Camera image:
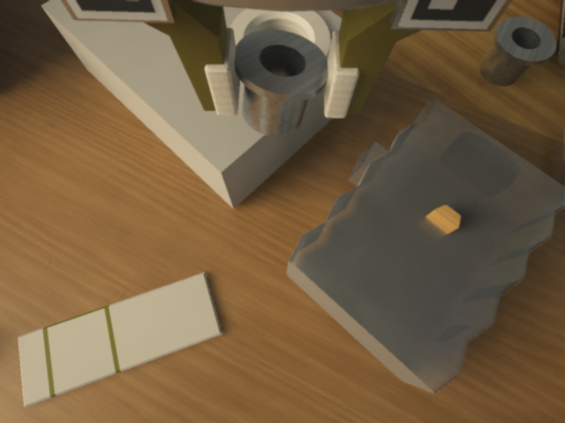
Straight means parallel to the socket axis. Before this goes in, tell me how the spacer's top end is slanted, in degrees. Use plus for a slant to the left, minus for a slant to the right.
-8.9°
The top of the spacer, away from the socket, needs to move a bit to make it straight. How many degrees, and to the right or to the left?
8.9° to the left
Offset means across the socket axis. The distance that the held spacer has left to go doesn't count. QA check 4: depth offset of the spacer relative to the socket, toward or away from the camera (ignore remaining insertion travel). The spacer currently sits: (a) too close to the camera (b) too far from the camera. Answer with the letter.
a
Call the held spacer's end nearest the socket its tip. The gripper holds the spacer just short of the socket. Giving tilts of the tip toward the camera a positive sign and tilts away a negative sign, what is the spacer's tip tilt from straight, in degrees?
+8.8°
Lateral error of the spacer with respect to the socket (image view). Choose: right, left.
Left
